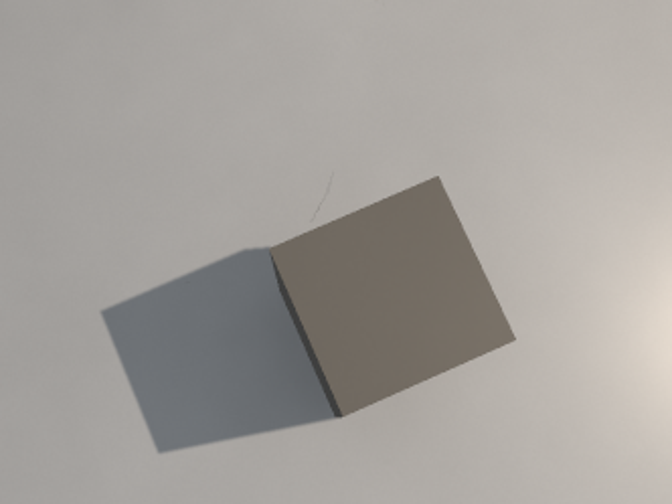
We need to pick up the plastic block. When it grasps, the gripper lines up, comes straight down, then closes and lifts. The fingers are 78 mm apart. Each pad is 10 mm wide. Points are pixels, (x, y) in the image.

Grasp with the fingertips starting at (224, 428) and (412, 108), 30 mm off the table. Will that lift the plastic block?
No.
